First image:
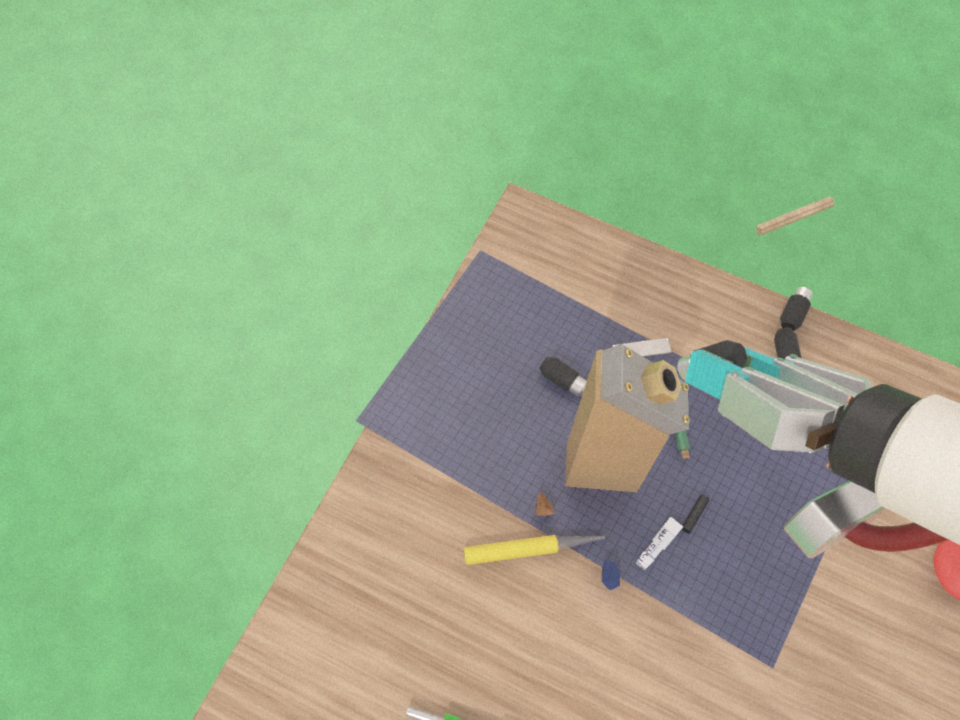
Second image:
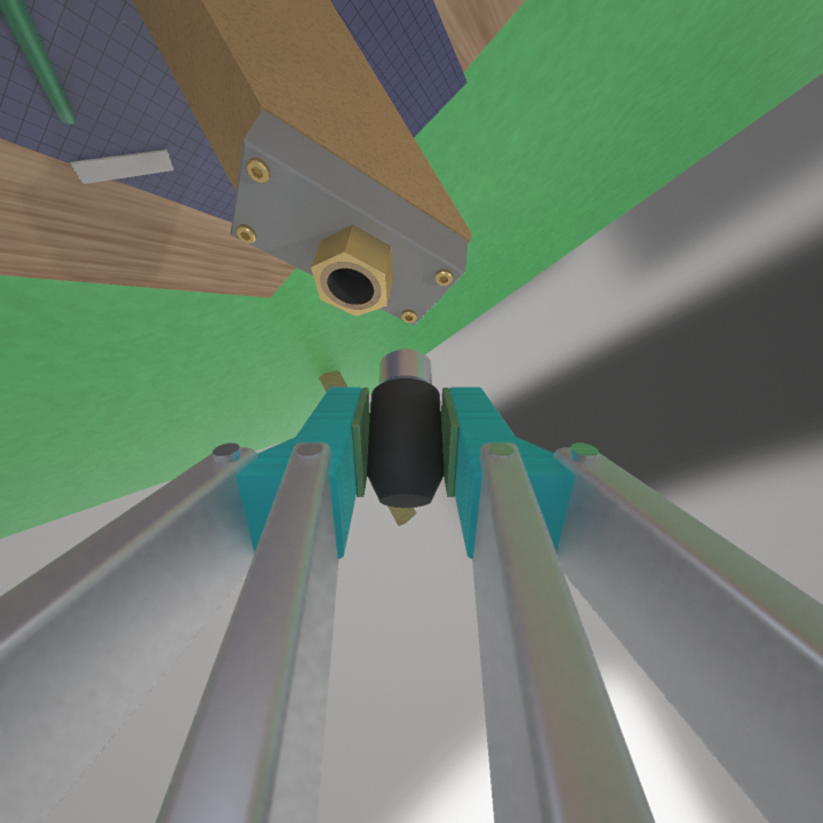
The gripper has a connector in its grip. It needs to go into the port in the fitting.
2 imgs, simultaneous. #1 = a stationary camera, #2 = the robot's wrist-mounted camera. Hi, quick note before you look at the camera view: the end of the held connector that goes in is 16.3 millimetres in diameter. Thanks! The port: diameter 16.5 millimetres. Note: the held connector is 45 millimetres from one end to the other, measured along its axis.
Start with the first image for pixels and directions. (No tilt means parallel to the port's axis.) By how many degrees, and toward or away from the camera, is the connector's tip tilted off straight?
7.7 degrees, away from the camera.

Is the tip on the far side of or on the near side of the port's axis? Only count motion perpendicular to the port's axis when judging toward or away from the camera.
Near side

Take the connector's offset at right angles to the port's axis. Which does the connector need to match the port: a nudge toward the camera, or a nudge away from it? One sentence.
It needs a nudge away from the camera.

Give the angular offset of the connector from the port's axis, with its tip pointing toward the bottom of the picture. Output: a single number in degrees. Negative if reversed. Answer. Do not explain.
-0.6
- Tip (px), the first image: (683, 370)
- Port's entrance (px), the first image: (669, 380)
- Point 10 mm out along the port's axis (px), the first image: (681, 376)
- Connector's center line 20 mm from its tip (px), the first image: (707, 363)
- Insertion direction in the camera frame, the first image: [-0.70, 0.27, 0.66]
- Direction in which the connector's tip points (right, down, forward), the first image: [-0.61, 0.24, 0.76]
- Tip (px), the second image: (405, 359)
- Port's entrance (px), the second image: (350, 287)
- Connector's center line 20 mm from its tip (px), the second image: (405, 415)
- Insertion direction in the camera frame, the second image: [0.13, -0.87, 0.47]
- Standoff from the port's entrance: 26 mm
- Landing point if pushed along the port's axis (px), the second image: (415, 300)
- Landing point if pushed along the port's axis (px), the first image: (650, 380)
